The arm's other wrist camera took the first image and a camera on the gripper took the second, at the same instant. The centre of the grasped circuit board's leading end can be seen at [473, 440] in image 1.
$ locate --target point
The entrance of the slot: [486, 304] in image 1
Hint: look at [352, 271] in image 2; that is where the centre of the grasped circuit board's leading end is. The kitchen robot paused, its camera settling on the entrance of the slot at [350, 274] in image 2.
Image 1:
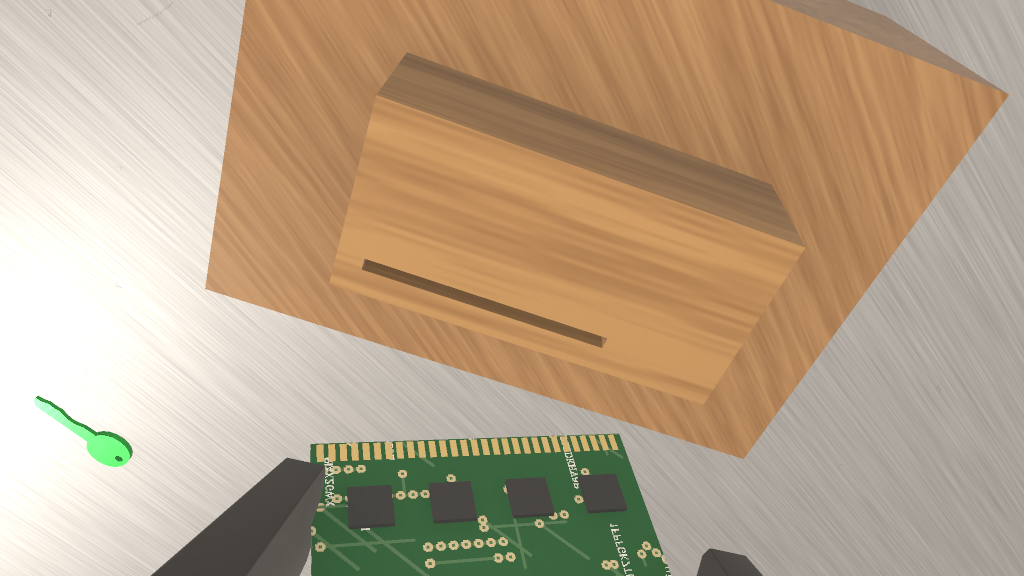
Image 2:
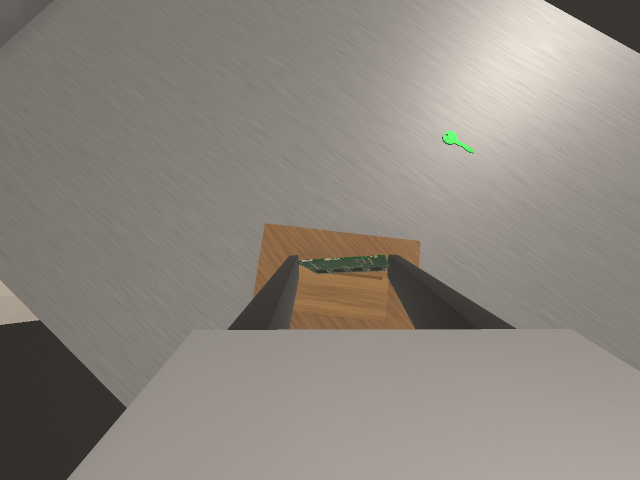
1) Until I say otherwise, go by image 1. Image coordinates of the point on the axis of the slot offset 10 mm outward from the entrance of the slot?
[481, 328]
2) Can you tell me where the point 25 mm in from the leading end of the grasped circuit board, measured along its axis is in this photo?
[497, 564]
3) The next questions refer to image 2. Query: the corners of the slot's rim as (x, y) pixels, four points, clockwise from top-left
[319, 269], [381, 276], [381, 280], [319, 272]
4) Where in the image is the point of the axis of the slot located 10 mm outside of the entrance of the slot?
[351, 274]
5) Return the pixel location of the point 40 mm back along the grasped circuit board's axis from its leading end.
[340, 260]
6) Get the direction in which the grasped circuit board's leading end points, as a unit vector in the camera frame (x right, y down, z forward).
[0.33, 0.30, 0.90]
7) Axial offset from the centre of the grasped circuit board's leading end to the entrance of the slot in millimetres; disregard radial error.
46 mm
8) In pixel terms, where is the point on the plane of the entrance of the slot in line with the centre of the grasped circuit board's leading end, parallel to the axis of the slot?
[348, 274]
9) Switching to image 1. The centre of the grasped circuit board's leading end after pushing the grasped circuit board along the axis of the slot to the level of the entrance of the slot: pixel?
[494, 307]
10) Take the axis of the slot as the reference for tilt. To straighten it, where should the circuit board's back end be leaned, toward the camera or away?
It should be leaned toward the camera.
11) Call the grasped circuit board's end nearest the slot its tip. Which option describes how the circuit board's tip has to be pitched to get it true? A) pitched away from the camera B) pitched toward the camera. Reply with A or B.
A
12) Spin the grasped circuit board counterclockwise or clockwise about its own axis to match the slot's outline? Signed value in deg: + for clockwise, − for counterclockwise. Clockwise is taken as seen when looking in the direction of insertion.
+7
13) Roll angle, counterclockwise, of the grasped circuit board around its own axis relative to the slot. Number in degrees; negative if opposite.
+7
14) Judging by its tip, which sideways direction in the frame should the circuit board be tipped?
Right
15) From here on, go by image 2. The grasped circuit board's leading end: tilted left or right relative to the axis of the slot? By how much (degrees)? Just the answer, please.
Right, 18°
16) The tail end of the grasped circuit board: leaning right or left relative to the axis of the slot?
Left
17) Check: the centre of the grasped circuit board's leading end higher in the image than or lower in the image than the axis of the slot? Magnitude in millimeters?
0 mm
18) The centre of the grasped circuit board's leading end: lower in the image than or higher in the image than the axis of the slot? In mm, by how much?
0 mm
